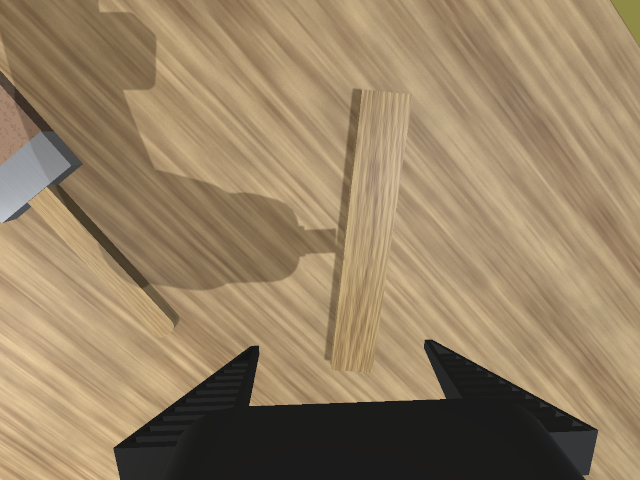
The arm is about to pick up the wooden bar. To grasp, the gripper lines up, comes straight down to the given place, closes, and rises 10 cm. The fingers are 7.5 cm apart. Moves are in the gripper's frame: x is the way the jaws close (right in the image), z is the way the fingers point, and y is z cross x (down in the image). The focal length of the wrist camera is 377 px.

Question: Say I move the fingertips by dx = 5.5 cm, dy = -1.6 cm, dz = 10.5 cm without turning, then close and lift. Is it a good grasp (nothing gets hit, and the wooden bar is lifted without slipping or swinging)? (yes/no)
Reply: no

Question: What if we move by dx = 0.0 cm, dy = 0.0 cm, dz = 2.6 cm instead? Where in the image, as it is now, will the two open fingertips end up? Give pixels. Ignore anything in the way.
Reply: (265, 322) and (410, 317)

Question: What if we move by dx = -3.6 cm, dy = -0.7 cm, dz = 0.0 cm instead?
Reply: (177, 338) and (345, 332)

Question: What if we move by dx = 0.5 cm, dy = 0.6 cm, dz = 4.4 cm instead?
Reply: (279, 315) and (411, 311)

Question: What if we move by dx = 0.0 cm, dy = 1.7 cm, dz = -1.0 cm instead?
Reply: (258, 394) and (428, 388)

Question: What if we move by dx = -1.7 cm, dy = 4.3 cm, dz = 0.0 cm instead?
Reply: (230, 428) and (385, 423)

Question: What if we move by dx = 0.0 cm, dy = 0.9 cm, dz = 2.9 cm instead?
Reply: (267, 334) and (408, 329)

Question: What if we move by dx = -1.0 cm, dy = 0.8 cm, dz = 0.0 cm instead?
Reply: (239, 365) and (402, 359)

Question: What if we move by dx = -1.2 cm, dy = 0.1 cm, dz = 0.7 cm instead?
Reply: (236, 344) and (394, 338)
